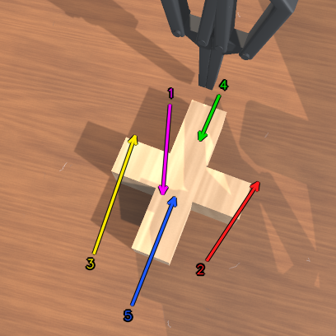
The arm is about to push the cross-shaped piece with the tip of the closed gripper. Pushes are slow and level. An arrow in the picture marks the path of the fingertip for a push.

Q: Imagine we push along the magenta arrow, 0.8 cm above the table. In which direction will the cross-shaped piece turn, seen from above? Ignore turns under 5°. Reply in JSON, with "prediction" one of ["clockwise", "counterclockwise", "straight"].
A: {"prediction": "counterclockwise"}
